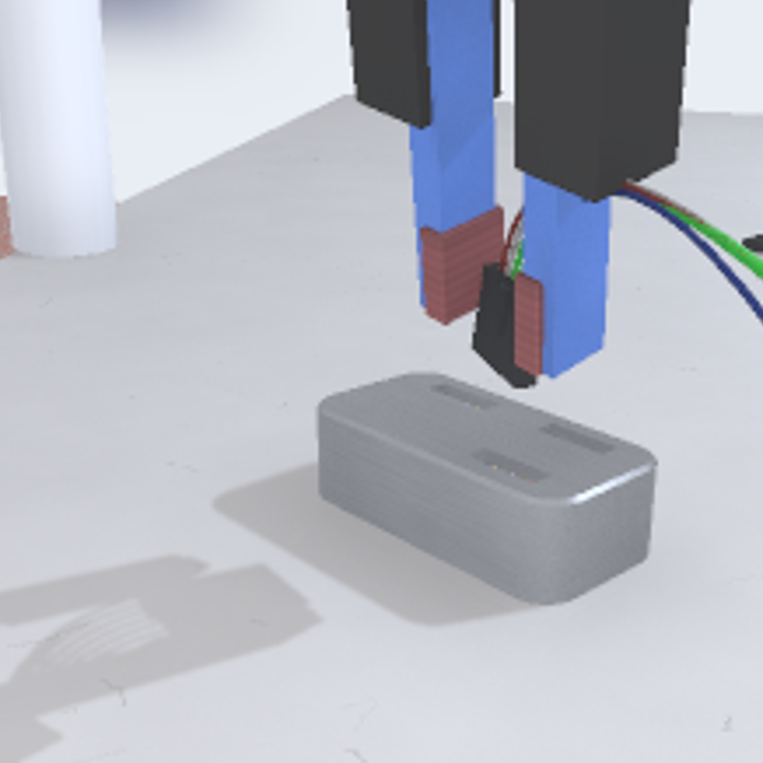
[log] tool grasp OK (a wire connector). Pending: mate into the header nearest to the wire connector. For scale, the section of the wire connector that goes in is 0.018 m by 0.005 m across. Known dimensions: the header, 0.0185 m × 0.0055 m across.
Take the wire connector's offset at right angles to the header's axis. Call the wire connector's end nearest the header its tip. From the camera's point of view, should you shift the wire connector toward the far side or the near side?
The near side

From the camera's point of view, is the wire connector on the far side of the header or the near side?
The far side

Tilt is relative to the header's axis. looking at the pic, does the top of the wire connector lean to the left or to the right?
right

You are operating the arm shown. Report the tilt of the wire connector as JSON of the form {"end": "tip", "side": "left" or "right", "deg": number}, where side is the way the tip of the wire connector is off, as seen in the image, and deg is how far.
{"end": "tip", "side": "left", "deg": 7}

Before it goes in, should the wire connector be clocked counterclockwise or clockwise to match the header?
counterclockwise

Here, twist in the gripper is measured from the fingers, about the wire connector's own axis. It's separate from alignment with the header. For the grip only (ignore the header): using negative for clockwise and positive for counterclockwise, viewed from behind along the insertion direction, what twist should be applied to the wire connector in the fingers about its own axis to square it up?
17°

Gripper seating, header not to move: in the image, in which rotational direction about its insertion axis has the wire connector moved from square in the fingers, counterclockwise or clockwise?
Clockwise

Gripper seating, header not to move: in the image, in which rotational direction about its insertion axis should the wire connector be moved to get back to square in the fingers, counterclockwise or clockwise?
Counterclockwise

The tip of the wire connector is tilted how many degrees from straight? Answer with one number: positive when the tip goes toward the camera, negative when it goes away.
-7°

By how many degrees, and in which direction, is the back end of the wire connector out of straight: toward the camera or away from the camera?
7°, toward the camera

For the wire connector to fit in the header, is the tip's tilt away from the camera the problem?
Yes

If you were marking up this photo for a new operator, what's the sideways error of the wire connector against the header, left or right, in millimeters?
Left, 2.0 mm

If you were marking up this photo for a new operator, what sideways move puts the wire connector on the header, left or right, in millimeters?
Right, 2.0 mm

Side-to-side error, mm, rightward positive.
-2.0 mm
